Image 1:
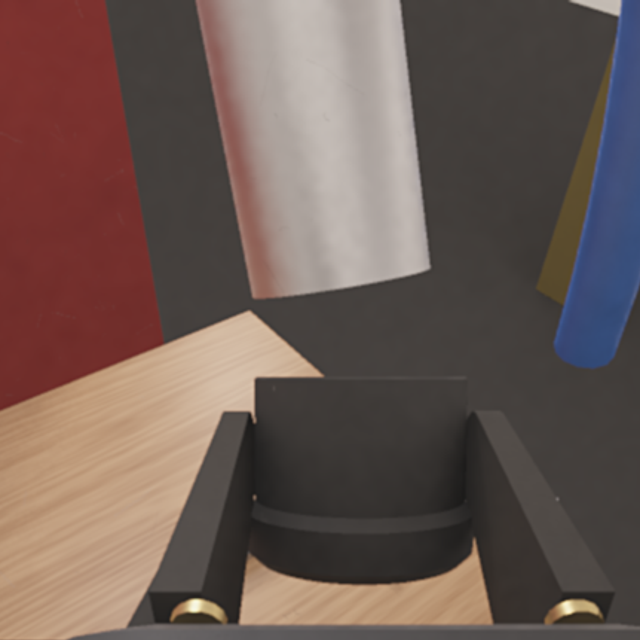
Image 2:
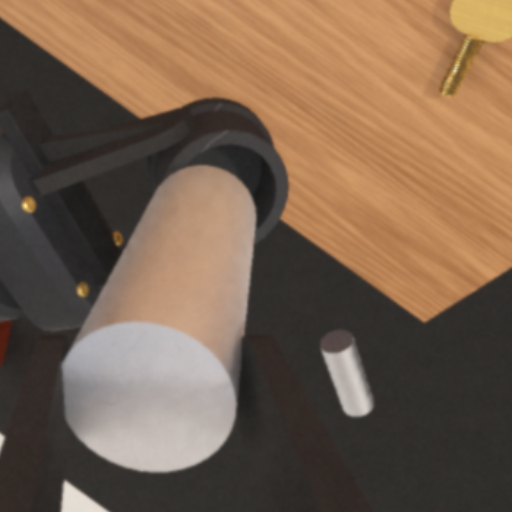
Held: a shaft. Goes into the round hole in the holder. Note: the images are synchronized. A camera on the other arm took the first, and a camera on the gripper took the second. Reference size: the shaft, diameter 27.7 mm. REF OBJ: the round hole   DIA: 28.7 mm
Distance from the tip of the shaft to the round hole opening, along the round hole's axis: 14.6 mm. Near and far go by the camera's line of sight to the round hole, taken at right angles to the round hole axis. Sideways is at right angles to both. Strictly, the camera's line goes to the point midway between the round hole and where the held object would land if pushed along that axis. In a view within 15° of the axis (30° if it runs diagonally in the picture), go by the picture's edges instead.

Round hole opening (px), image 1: (360, 376)
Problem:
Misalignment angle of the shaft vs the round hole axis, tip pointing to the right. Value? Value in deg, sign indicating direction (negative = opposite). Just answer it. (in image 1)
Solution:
8.9
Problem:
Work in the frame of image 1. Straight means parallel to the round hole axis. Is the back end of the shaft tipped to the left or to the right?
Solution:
left
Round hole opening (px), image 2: (224, 196)
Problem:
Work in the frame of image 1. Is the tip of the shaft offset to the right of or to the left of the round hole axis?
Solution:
Left
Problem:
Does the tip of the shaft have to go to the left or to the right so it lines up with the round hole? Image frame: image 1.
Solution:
Right
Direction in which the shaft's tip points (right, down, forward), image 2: [0.20, -0.52, 0.83]
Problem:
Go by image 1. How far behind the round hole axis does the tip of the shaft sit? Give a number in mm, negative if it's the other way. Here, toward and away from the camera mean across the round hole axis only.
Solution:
-7.7
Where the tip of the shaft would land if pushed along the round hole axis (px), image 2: (194, 198)
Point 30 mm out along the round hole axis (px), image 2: (245, 242)
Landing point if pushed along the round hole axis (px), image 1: (340, 376)
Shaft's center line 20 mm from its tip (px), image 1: (319, 143)
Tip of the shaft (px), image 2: (201, 219)
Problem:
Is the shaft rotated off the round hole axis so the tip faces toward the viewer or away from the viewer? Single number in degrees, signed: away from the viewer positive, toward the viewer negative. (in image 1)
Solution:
11.2
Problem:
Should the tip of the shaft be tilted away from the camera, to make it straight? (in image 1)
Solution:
No
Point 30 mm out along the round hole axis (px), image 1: (360, 192)
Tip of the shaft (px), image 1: (340, 282)
